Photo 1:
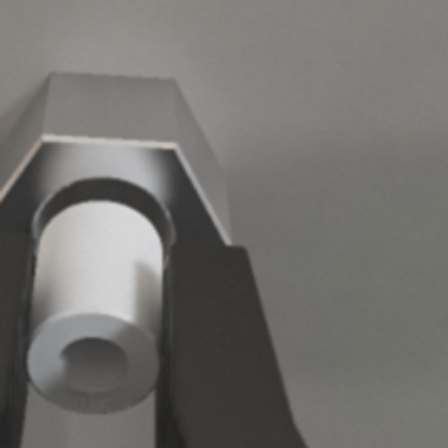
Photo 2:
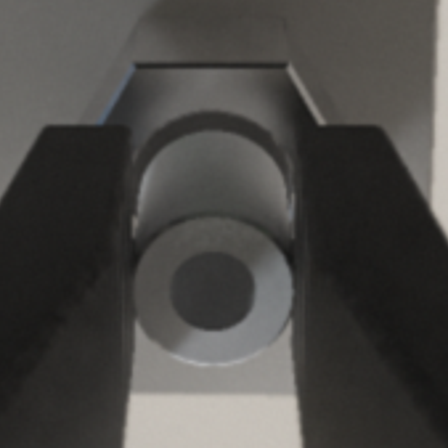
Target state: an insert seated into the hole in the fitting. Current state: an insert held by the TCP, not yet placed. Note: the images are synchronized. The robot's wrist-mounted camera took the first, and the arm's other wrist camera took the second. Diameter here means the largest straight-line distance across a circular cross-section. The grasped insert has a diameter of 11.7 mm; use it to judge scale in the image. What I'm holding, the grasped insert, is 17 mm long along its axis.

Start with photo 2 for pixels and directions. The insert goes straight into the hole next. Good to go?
Yes. It's lined up and straight, so slide it straight in.
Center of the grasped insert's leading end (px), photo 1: (100, 253)
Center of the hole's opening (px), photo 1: (103, 238)
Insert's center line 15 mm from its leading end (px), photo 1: (94, 352)
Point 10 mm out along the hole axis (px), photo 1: (99, 299)
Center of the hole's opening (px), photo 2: (210, 191)
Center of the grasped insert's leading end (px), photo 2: (213, 200)
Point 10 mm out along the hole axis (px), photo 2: (210, 242)
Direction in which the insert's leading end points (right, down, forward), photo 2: [0.02, -0.24, 0.97]
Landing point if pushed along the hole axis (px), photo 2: (213, 189)
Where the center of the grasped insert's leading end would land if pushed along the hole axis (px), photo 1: (101, 240)
